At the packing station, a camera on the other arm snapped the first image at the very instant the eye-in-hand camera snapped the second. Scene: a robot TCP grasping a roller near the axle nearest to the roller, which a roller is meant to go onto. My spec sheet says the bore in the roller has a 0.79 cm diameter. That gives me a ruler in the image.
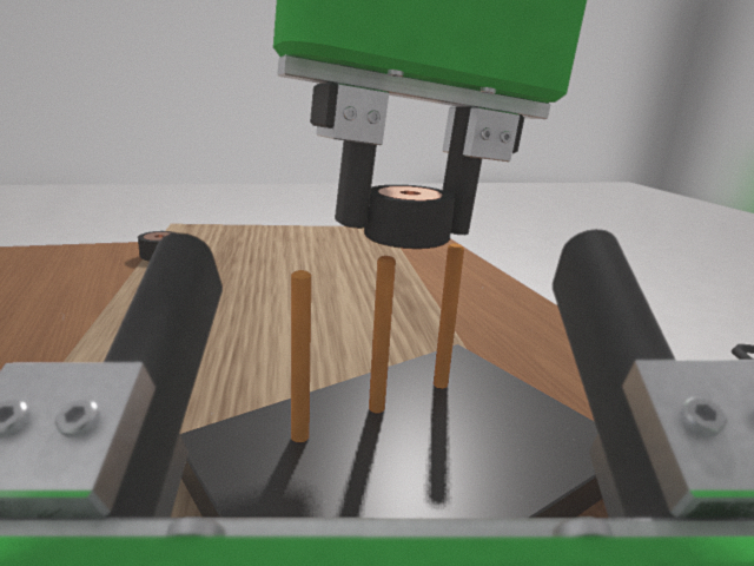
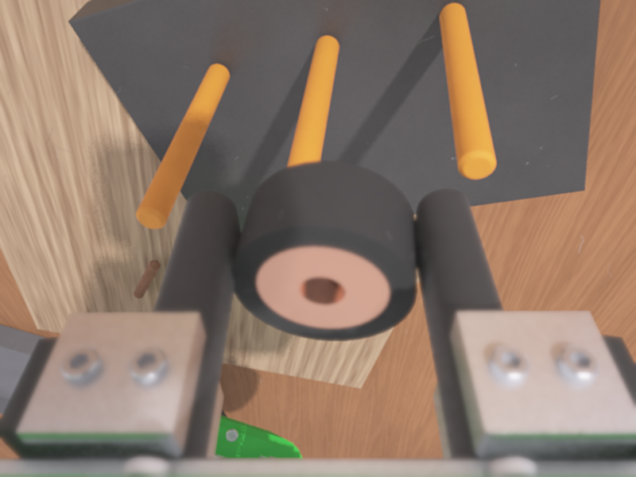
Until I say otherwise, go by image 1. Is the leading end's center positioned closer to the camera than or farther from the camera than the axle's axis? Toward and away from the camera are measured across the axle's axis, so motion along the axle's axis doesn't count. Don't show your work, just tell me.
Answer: farther
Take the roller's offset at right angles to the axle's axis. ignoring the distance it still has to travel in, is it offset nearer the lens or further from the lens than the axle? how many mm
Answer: further from the lens, 3.6 mm
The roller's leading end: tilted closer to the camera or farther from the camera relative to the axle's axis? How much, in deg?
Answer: 0 degrees
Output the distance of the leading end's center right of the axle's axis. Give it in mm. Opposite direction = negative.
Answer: +6.9
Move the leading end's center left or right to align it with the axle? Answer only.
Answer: left
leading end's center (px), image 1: (406, 236)
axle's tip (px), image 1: (386, 257)
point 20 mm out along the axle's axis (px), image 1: (390, 204)
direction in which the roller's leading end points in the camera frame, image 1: [-0.06, 0.93, 0.35]
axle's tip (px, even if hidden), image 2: (297, 197)
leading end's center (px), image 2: (331, 223)
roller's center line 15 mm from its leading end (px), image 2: (323, 284)
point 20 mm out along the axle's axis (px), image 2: (281, 272)
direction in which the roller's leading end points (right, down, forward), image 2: [0.11, -0.73, 0.67]
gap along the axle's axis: 7.4 mm
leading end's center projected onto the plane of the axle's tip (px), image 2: (334, 197)
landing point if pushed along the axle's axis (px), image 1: (405, 256)
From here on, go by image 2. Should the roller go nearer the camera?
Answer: No
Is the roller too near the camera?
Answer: Yes
